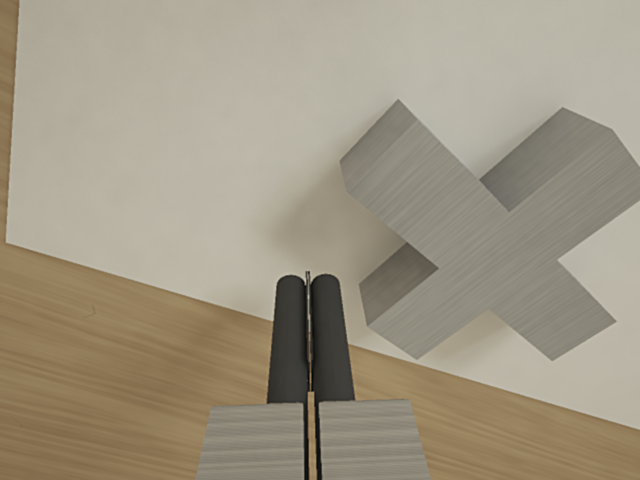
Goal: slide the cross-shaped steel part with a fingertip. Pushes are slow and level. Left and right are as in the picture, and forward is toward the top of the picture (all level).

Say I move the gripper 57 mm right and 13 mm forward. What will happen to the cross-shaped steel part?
It slides along with almost no turn.

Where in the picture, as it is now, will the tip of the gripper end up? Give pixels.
(486, 250)

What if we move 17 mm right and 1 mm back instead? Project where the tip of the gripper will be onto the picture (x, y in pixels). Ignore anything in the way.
(358, 287)

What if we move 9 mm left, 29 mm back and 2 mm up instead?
(285, 353)

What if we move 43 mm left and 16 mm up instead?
(161, 324)

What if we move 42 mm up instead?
(310, 392)
